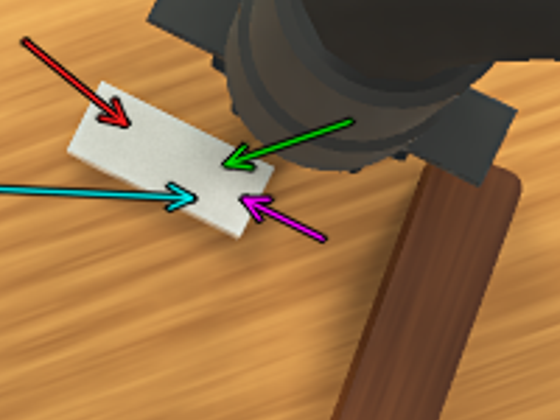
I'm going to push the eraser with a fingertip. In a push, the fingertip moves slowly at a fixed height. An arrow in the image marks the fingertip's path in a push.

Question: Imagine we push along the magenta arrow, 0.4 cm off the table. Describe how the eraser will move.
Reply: It slides along with almost no turn.
